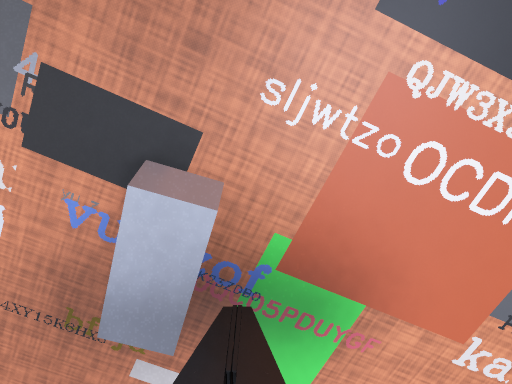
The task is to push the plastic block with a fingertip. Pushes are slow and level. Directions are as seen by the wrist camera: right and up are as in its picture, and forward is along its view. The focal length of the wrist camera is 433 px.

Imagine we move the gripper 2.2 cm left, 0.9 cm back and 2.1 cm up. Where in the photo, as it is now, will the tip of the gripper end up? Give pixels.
[170, 258]

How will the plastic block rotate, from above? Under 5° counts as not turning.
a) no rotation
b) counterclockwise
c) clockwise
a
